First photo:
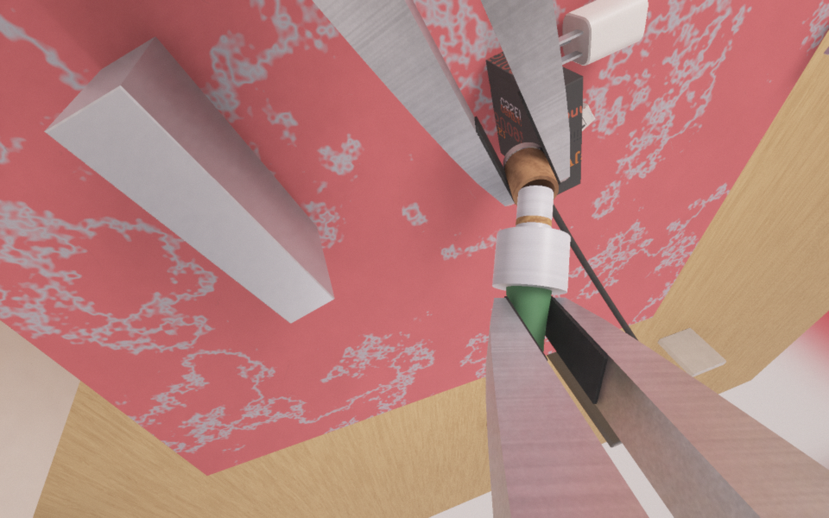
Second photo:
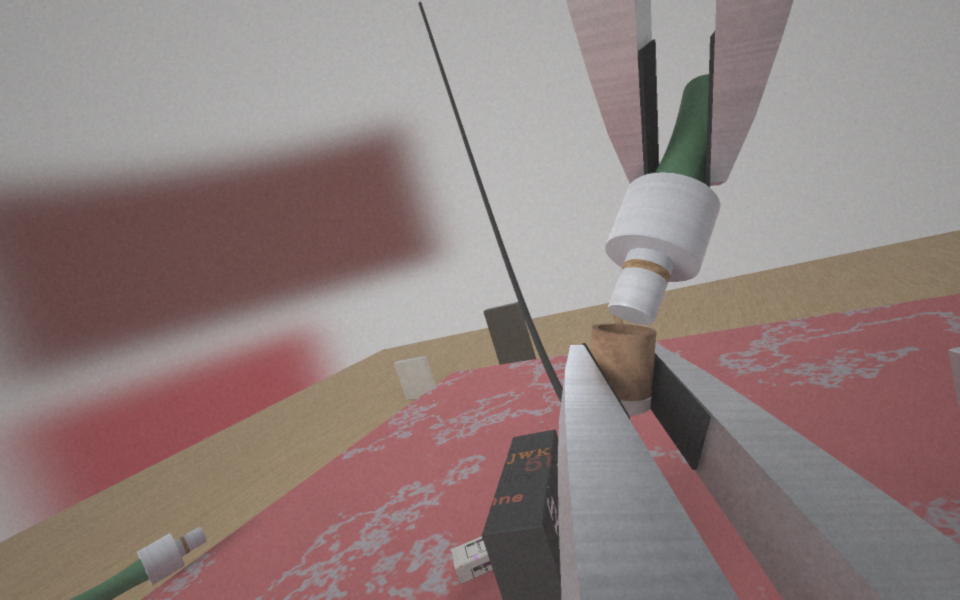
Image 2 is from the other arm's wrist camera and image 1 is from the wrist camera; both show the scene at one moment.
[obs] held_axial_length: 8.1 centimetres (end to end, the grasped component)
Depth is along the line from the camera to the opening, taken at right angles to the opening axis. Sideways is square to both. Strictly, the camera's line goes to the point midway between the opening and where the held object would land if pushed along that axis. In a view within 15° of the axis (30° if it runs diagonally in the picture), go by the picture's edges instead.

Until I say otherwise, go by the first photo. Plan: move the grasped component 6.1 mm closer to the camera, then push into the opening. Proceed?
Not yet. That move goes the wrong way. Swing the grasped component's back end 22° right and 22° closer to the camera, pivoting on its leading end. Shift the grasped component 6.1 mm farther from the camera. Then push it straight in.
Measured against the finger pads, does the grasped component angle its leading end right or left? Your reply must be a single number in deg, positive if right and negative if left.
8
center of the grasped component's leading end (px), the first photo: (535, 192)
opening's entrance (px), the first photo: (535, 193)
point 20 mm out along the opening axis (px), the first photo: (548, 228)
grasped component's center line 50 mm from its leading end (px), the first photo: (526, 318)
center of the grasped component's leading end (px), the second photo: (630, 315)
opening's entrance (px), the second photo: (623, 328)
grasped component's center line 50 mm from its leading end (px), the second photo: (682, 171)
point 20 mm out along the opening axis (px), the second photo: (628, 262)
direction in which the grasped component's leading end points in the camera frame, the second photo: [-0.40, 0.89, -0.22]
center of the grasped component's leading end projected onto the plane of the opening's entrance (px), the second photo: (629, 332)
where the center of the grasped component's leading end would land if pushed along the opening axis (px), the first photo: (532, 183)
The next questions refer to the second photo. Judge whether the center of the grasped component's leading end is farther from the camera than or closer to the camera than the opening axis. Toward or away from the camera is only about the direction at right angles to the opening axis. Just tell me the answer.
closer
